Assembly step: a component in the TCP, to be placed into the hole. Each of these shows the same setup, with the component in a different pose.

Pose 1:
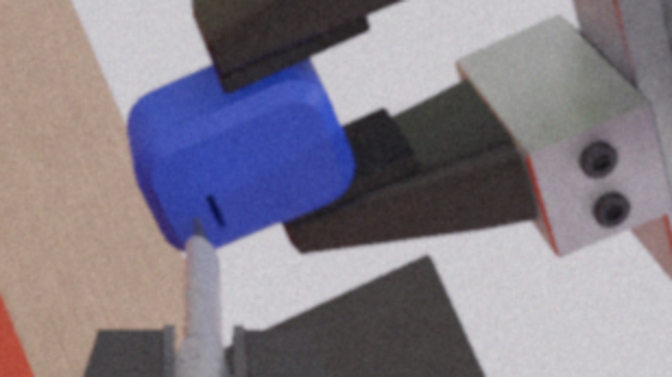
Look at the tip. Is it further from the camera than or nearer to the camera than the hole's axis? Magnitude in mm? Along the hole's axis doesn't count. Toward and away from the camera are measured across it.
Further, 0.7 mm

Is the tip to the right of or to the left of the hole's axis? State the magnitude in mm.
Left, 2.3 mm

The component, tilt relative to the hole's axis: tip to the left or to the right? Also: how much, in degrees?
Right, 6°

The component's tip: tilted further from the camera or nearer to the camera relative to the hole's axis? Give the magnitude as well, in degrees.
Further, 5°

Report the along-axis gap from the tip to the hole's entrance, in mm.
3.4 mm

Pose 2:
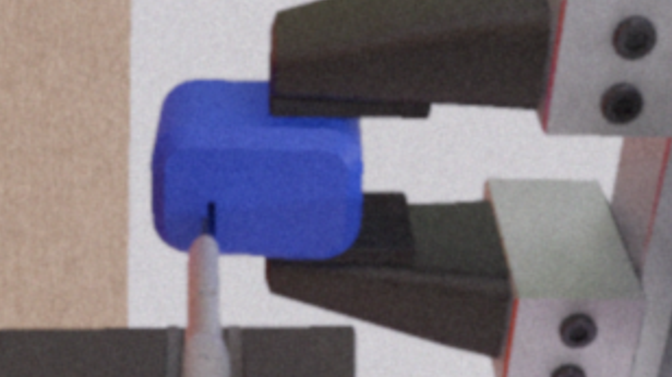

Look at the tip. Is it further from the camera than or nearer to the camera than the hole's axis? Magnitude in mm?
Further, 1.9 mm

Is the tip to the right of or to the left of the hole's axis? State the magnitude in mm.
Left, 0.9 mm

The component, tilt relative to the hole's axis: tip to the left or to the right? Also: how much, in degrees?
Left, 3°

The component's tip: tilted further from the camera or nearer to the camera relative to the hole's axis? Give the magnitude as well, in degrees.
Further, 6°

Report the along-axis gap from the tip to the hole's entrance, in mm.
0.6 mm
